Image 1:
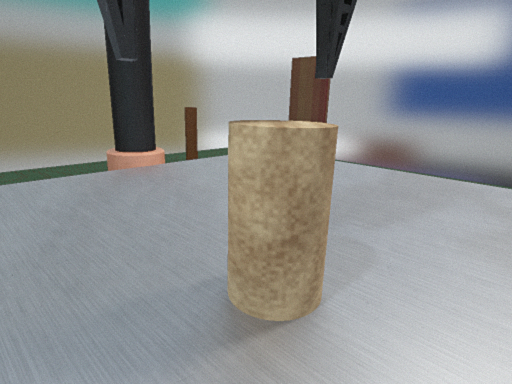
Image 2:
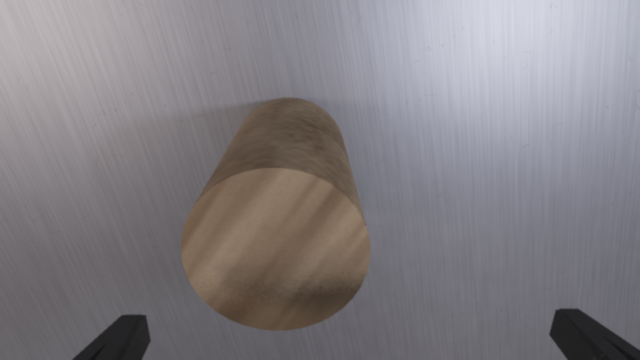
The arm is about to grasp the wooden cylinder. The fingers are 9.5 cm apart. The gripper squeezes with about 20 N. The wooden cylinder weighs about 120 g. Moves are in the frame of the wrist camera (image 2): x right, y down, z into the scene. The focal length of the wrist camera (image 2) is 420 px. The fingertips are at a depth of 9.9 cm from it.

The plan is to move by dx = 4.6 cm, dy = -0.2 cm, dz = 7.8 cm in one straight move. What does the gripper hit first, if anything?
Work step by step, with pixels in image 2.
Path of the gripper's tip: (352, 324) to (447, 255)
Height above the table: 11.5 cm to 4.3 cm
After 3.0 cm, a finger hits the wooden cylinder at (233, 305).
Answer: The wooden cylinder

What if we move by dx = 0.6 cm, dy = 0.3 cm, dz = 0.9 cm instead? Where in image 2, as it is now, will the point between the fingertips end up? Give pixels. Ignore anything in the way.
(372, 323)

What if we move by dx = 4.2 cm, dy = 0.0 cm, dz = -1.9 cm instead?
(581, 358)

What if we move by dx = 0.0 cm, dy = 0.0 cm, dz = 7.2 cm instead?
(338, 263)
